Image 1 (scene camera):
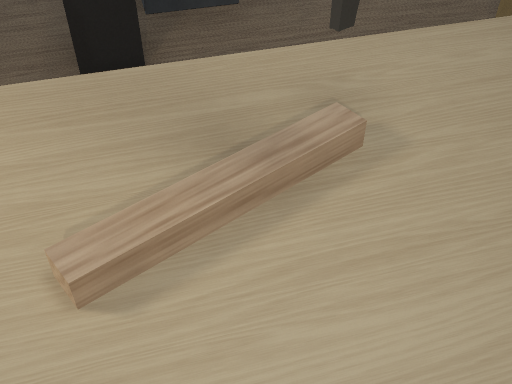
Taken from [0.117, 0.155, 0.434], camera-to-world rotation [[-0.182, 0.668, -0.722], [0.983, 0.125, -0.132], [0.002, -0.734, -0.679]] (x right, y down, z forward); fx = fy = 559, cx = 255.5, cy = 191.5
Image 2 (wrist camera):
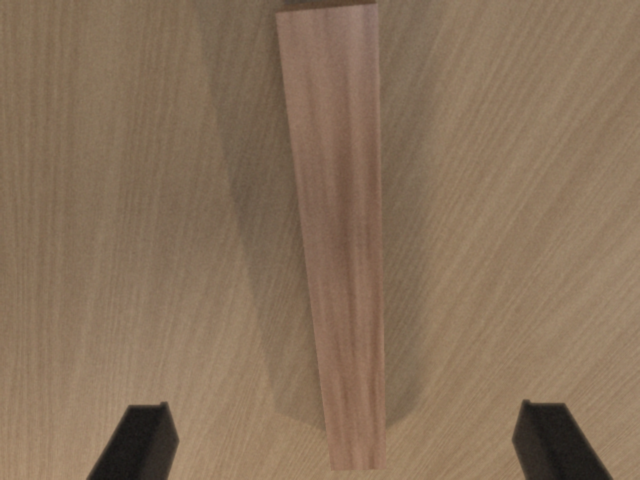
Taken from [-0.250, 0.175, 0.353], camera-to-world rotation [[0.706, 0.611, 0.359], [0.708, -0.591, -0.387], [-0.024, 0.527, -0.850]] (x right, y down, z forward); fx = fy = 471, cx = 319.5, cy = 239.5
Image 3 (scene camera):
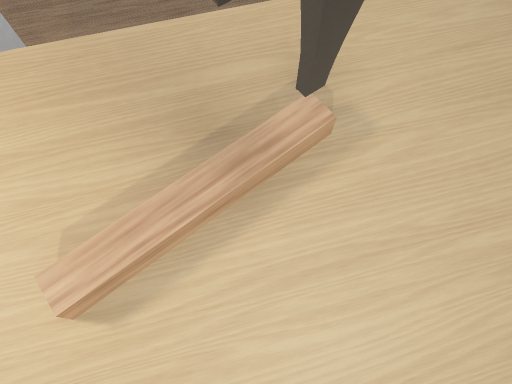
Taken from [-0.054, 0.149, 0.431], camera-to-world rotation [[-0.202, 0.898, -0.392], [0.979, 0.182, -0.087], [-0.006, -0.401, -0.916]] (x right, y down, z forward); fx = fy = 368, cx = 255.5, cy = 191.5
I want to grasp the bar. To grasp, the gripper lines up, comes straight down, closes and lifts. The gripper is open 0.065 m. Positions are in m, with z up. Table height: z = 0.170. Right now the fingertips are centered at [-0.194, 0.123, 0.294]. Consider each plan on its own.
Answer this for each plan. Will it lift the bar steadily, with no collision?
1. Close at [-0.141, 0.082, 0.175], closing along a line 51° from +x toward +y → Yes
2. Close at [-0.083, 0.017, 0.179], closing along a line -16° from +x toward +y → No
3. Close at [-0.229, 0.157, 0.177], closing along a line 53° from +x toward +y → Yes
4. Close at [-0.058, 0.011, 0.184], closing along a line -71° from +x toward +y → No
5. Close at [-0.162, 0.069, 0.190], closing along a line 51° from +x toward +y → No
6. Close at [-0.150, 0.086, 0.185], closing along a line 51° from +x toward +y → Yes
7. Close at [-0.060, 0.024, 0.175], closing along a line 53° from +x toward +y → Yes
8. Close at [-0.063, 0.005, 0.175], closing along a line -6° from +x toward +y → No
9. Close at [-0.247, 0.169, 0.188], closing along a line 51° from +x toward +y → No
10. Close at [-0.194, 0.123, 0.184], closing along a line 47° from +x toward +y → Yes
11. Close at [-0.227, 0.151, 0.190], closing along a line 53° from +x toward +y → Yes
